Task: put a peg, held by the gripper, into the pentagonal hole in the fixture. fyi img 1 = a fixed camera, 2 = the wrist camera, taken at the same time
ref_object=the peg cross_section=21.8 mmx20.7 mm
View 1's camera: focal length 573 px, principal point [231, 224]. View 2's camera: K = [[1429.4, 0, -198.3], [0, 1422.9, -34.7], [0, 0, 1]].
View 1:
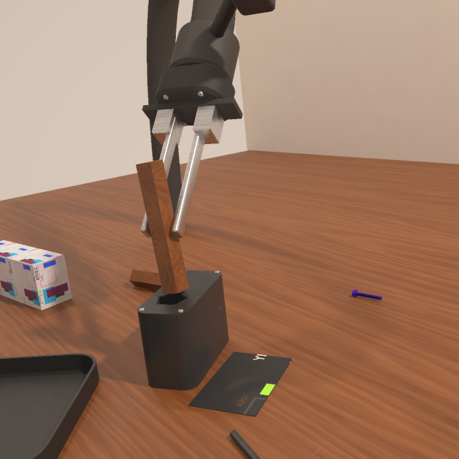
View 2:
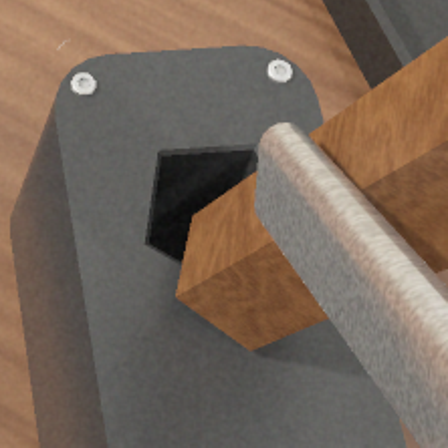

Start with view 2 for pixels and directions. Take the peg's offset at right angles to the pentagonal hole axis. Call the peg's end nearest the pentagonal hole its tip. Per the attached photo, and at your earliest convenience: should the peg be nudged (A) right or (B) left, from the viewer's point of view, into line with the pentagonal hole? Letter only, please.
B
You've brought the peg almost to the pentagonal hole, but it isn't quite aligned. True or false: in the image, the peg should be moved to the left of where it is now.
True
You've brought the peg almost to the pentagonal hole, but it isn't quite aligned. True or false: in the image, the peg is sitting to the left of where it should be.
False
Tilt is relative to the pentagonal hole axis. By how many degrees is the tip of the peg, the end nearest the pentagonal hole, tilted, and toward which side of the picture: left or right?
7° to the left
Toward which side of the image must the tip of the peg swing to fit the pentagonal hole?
Right
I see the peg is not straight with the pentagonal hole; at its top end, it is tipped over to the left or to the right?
It is tipped to the right.
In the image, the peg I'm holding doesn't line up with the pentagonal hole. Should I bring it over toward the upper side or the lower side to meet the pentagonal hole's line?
upper
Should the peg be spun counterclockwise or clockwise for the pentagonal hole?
Counterclockwise
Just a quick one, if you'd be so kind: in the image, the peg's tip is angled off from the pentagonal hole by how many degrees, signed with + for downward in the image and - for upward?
-3°
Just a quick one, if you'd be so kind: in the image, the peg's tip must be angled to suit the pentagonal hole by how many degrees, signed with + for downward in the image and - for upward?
+3°
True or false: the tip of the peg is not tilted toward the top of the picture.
False
